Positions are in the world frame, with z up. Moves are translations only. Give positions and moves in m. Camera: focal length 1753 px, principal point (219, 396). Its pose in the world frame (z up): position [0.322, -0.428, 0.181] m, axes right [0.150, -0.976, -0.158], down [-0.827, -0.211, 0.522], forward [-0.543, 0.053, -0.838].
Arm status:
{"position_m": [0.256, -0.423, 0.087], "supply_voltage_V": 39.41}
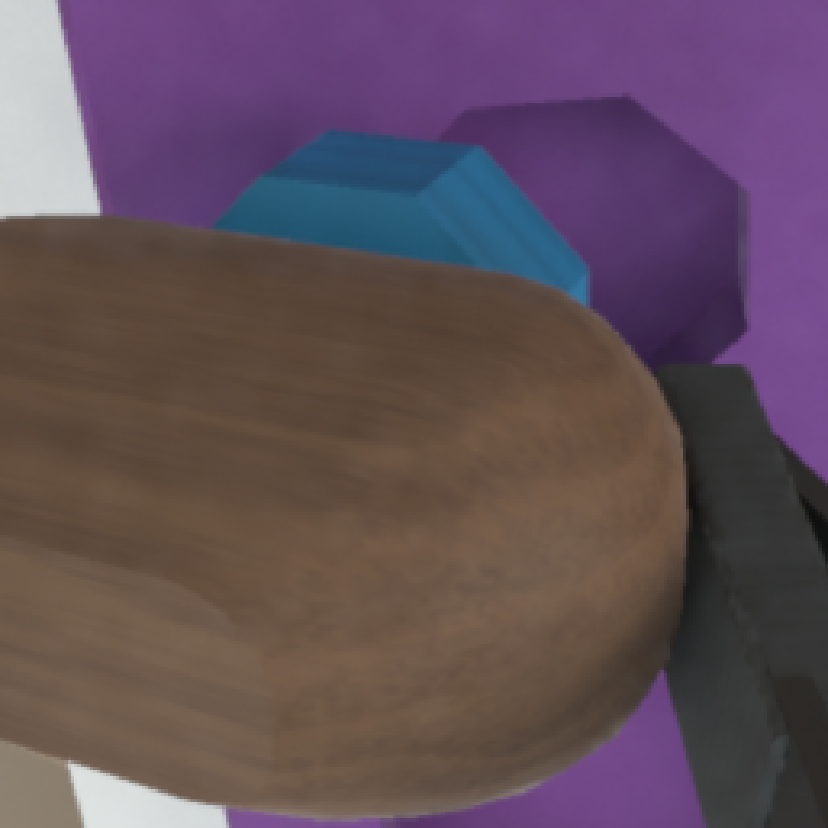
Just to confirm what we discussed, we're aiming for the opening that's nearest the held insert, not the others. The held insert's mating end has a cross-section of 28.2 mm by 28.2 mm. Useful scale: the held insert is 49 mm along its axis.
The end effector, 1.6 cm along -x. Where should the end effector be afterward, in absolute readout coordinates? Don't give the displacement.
[0.240, -0.423, 0.087]
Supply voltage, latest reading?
39.41 V
